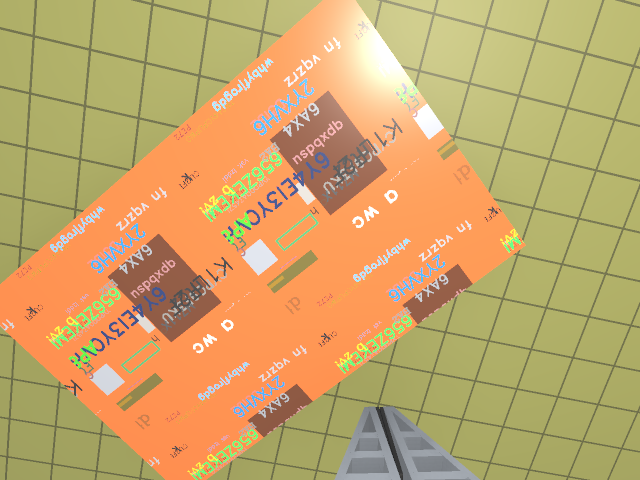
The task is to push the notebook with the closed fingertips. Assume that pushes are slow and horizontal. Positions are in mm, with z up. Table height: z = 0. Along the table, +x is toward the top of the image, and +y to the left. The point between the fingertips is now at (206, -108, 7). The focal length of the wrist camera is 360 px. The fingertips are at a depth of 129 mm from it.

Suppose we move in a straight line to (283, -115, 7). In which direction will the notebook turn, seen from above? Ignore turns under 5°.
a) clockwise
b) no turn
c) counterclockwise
c

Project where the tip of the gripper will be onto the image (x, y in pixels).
(409, 200)

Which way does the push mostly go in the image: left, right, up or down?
up

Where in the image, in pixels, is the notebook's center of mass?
(255, 269)

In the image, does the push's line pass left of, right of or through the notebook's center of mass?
Right of it

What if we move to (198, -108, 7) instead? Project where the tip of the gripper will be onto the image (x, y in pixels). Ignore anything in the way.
(377, 436)

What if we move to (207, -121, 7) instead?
(414, 412)

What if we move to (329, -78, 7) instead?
(290, 42)

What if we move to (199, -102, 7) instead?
(363, 432)

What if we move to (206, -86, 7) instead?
(318, 417)
